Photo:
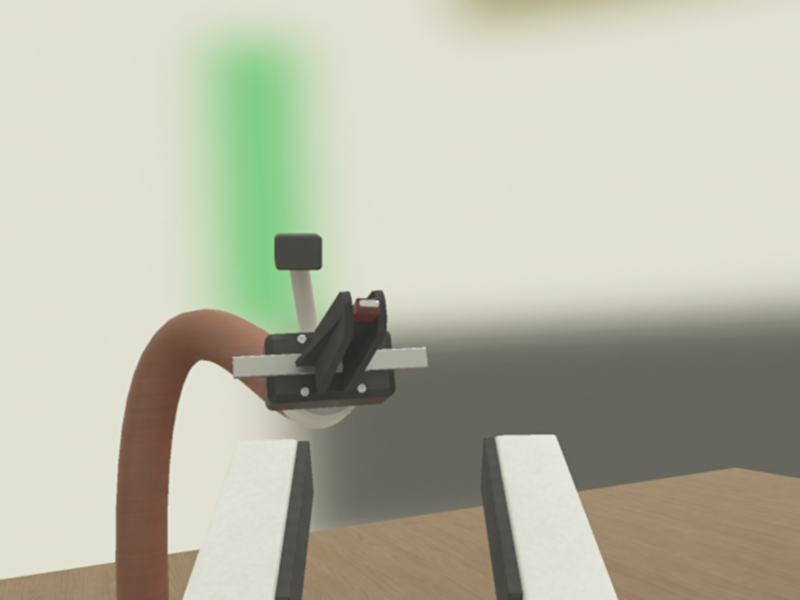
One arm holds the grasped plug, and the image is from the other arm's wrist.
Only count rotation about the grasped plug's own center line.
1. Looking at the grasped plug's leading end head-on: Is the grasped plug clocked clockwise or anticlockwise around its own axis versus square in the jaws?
clockwise
